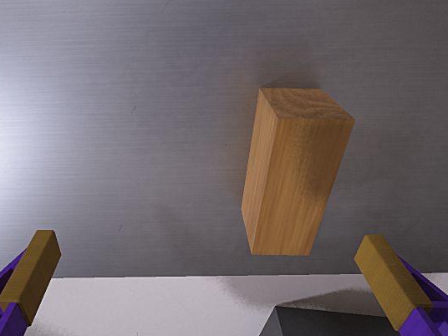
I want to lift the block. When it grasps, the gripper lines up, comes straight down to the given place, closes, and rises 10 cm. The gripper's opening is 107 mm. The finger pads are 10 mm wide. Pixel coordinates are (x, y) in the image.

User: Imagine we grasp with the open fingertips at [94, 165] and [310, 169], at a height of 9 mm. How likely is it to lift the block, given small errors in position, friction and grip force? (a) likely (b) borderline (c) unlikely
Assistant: b
